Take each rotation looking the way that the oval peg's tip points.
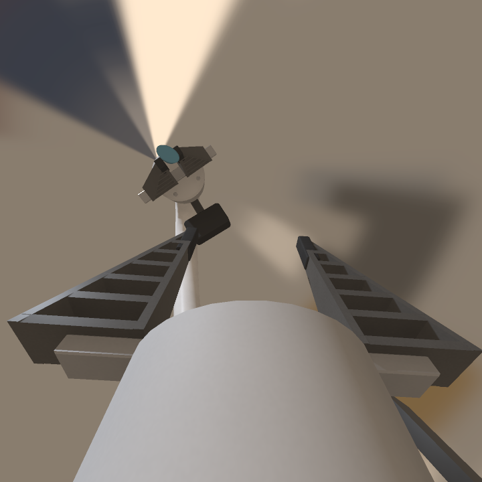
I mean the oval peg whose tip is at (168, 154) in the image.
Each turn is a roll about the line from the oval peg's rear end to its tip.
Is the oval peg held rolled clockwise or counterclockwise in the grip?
clockwise
